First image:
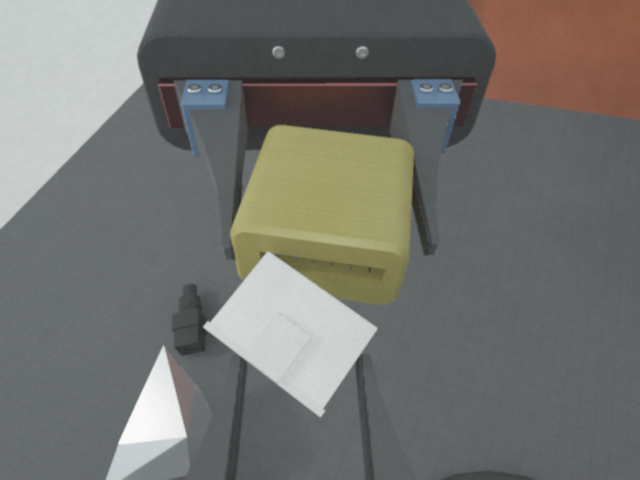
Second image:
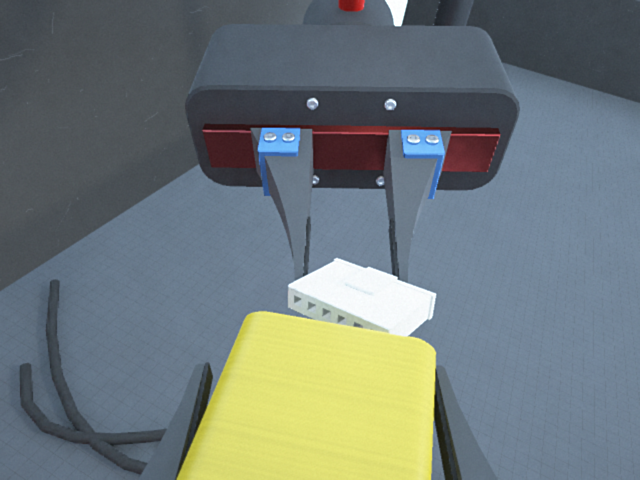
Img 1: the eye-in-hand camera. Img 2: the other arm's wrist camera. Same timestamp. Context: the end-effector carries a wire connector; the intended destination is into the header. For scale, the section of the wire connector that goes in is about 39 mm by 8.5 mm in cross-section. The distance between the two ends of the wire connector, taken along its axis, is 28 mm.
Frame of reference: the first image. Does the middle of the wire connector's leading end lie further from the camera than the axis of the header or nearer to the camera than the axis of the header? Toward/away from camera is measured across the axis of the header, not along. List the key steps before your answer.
The first image: leading end at (321, 291), header at (321, 269)
The second image: leading end at (334, 317), header at (332, 350)
Let g be the gap along the axis, d the offset away from the first image's camera, and s the offset to the right in the first image
s ≈ 1.2 mm
In the first image it looks 6.7 mm out along the axis: 0.81 g + 0.59 d = 6.7
In the second image it looks 9.8 mm out along the axis: 0.83 g - 0.55 d - 0.11 s = 9.8
Solving: g = 10.2 mm, d = -2.7 mm
Final answer: nearer
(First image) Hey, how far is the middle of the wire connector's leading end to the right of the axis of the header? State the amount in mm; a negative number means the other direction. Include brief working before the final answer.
Leading end at (321, 291), header at (321, 269)
Gap along the axis ≈ 10.3 mm
Pushed straight in, it lands at (326, 264)
Its miss has a component of 4.0 px to the right
Scale that way ≈ 3.19 px/mm
Offset = 4.0 / 3.19 = 1.3 mm
Final answer: 1.3
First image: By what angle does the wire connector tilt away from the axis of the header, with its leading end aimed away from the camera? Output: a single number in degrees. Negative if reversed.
-21
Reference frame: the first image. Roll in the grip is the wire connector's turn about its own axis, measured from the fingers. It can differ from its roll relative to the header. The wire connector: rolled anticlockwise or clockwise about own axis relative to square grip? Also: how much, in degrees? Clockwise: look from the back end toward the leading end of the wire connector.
anticlockwise, 3°
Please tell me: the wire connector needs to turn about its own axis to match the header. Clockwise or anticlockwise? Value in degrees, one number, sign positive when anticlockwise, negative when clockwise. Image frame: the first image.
7
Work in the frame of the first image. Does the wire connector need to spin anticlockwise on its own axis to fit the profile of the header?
yes
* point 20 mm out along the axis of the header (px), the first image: (311, 323)
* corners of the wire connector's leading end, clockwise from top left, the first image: (268, 250), (377, 327), (374, 332), (271, 259)
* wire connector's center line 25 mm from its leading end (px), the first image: (269, 361)
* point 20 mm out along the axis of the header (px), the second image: (343, 300)
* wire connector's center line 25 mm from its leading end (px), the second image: (376, 289)
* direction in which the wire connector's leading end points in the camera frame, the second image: [-0.62, 0.28, -0.73]
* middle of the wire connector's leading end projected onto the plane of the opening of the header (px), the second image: (327, 344)
